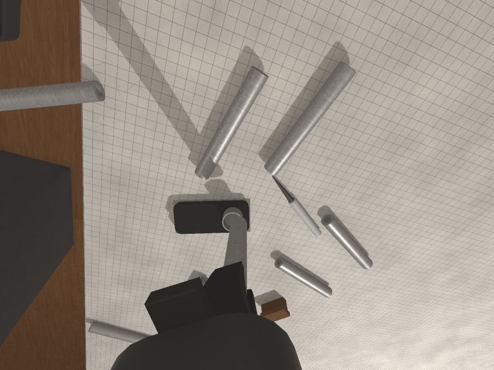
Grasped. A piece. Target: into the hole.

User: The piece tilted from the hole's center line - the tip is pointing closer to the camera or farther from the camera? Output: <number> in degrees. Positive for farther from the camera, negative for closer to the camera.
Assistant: -1
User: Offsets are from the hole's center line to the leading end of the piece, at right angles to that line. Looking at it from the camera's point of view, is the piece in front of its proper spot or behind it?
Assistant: front
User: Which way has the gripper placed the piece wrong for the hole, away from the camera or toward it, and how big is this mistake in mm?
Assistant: Toward the camera, 2.0 mm.
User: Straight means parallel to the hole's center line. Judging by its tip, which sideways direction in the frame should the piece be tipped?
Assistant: Left
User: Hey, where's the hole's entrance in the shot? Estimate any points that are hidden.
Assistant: (232, 222)
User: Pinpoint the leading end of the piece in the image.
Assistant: (238, 223)
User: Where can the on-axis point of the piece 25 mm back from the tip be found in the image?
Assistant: (238, 234)
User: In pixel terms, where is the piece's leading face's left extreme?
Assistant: (230, 223)
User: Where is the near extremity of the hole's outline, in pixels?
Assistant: (232, 213)
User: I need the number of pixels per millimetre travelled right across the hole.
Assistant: 1.0
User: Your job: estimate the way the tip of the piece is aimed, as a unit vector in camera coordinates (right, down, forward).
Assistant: [0.00, -0.22, 0.98]
